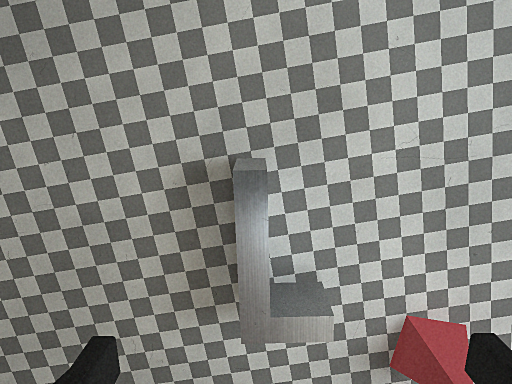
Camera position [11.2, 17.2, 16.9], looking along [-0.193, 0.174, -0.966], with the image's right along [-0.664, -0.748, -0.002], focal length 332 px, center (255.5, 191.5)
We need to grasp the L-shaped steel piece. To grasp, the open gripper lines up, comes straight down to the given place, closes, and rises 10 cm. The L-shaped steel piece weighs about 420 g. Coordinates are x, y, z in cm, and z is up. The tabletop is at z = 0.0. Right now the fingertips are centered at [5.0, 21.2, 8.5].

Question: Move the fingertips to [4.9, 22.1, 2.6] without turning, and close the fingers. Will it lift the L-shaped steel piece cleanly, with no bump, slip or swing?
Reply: Yes.

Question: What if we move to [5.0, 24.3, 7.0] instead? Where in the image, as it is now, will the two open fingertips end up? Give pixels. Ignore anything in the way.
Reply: [76, 372] and [367, 370]

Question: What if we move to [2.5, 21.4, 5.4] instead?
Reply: [191, 340] and [450, 338]
